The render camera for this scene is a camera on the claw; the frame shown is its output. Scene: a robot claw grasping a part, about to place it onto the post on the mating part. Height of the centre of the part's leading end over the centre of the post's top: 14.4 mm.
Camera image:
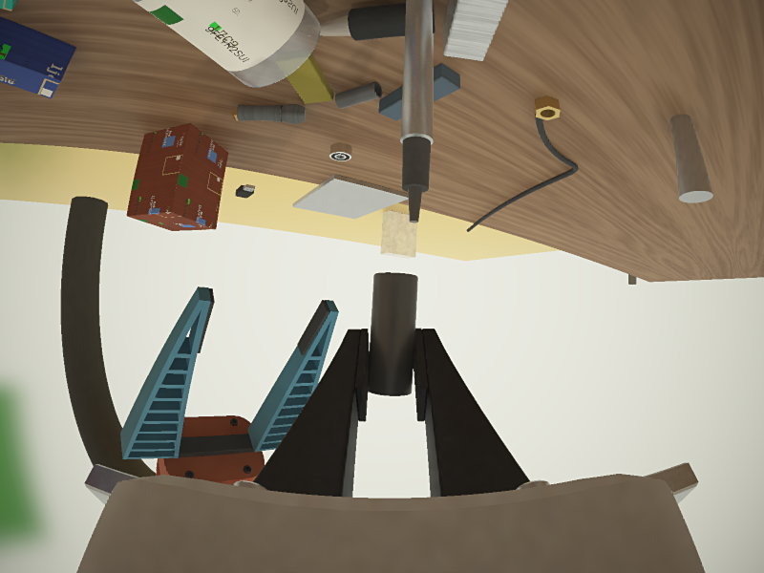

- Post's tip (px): [413, 221]
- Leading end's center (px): [396, 275]
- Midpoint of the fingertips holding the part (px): [391, 345]
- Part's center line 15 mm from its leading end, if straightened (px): [392, 335]
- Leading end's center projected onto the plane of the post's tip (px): [398, 219]
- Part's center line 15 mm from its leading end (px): [392, 335]
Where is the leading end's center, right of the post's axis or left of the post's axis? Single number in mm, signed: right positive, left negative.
-4
